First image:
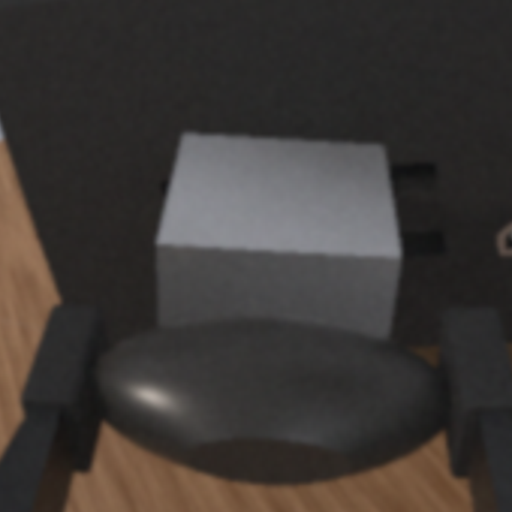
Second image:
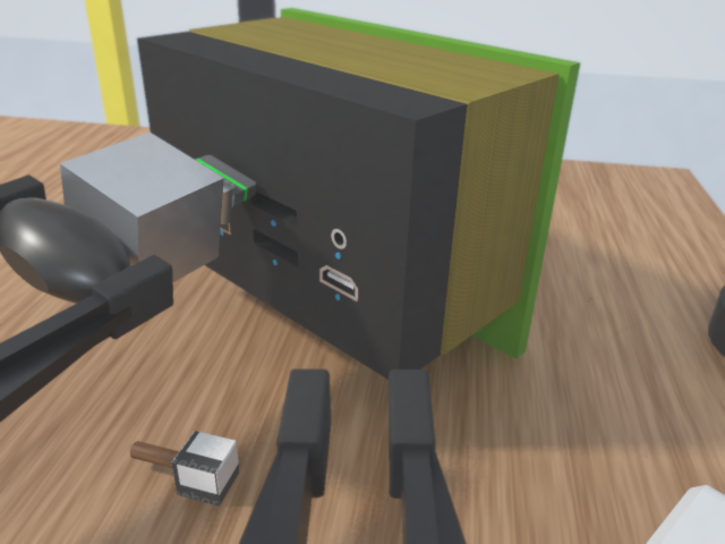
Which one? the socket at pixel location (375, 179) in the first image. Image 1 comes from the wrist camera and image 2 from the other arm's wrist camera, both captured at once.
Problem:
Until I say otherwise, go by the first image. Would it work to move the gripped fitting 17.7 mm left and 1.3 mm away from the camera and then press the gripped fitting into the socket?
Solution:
Not yet. That move goes the wrong way. Tilt the gripped fitting's rear end 9° left, pivoting on its tip. Twist it 13° counterclockwise, as seen from its rear end. Move the gripped fitting 17.7 mm right and 1.3 mm away from the camera. Then push it straight in.

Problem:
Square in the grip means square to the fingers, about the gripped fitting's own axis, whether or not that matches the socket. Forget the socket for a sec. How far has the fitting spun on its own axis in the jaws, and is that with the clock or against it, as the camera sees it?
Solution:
4 degrees with the clock

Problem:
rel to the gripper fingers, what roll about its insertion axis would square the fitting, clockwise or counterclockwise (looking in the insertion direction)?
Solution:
counterclockwise

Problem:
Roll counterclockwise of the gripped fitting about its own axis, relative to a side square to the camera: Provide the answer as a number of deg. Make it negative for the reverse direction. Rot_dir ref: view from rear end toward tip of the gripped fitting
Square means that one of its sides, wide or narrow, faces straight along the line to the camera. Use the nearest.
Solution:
-1
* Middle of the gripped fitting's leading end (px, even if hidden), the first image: [281, 157]
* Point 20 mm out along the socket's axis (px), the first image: [364, 239]
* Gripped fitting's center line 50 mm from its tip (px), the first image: [273, 336]
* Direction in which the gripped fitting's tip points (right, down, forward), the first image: [0.02, -0.49, 0.87]
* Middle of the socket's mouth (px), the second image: [273, 207]
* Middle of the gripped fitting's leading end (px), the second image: [232, 174]
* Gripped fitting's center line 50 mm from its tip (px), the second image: [102, 232]
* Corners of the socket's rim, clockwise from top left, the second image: [250, 188], [296, 210], [297, 227], [251, 204]
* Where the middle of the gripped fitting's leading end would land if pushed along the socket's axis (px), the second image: [241, 171]
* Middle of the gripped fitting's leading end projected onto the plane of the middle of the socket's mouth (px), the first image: [284, 148]

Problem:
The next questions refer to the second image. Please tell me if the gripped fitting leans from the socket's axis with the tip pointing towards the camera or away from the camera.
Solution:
Away

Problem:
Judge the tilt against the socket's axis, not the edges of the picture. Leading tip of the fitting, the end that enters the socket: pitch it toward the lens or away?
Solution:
Toward the lens
